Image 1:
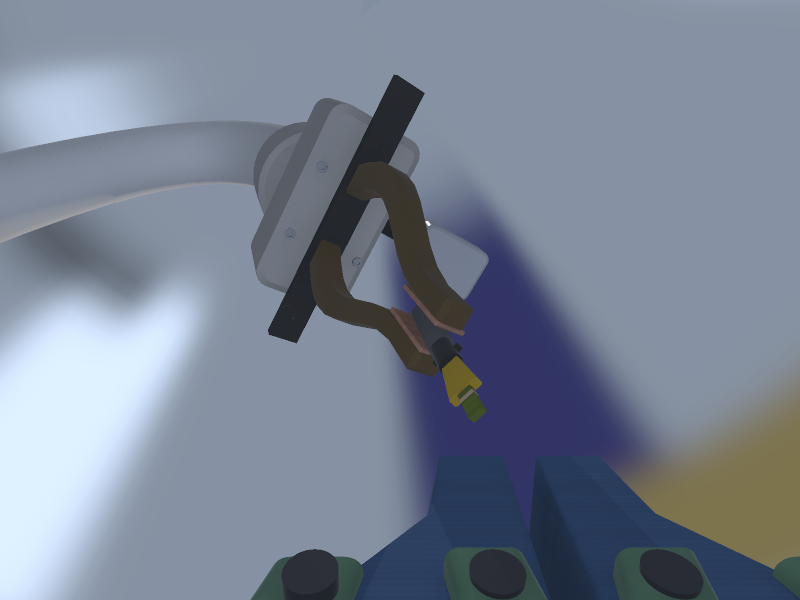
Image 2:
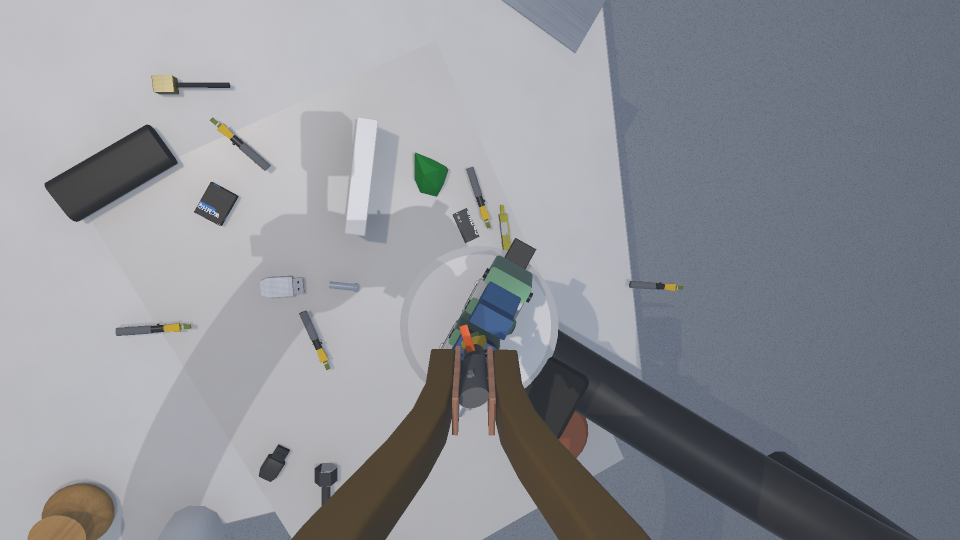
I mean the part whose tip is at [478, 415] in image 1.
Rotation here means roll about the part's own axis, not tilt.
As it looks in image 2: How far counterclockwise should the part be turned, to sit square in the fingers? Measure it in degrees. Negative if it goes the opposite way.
-18

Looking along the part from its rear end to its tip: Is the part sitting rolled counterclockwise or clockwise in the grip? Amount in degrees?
18 degrees counterclockwise

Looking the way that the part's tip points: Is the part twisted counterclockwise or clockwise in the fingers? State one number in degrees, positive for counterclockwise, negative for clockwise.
18

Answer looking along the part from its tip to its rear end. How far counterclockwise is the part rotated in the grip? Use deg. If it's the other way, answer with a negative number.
-18
